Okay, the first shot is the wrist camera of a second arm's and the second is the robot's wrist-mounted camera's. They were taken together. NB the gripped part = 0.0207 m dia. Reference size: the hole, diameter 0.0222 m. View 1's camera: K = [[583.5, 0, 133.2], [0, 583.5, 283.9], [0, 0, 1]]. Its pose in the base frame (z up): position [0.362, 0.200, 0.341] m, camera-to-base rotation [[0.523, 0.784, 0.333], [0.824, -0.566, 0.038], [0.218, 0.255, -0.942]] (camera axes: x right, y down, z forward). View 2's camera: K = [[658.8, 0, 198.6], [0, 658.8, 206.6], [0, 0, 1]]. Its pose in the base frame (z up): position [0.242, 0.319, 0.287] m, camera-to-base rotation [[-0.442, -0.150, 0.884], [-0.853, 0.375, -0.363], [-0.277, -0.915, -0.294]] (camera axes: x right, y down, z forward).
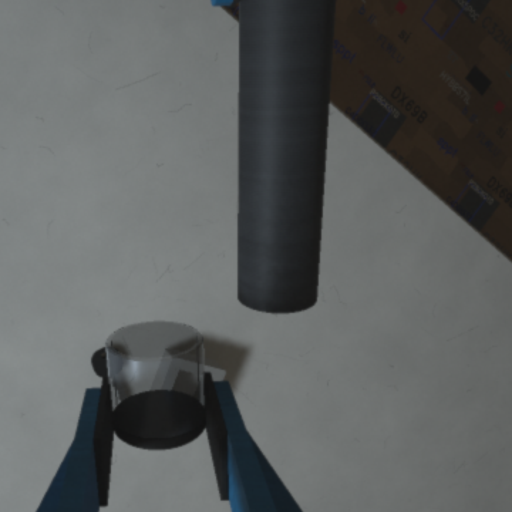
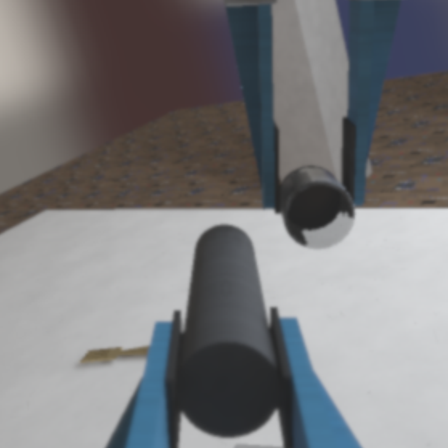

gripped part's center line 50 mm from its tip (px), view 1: (283,101)
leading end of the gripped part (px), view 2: (224,253)
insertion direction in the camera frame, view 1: [0.07, 0.95, 0.31]
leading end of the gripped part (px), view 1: (276,297)
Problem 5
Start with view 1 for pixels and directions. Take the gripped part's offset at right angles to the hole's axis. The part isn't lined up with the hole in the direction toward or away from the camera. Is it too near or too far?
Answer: Too far
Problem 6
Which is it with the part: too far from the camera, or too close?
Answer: Too far from the camera, 14 mm.
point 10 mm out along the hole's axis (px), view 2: (323,224)
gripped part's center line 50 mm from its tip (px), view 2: (225,304)
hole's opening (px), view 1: (154,338)
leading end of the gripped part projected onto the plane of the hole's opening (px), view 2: (224,247)
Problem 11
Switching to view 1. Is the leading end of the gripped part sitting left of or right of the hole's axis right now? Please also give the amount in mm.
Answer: right, 32 mm
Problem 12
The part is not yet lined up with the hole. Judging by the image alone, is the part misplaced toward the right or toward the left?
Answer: Toward the right
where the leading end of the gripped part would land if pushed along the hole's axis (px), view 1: (276,316)
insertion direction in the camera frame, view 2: [0.02, -0.27, 0.96]
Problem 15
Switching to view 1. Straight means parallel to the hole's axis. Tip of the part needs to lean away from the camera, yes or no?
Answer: No
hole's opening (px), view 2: (319,215)
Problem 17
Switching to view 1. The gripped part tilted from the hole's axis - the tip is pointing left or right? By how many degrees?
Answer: left, 1°
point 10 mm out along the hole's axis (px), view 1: (152,301)
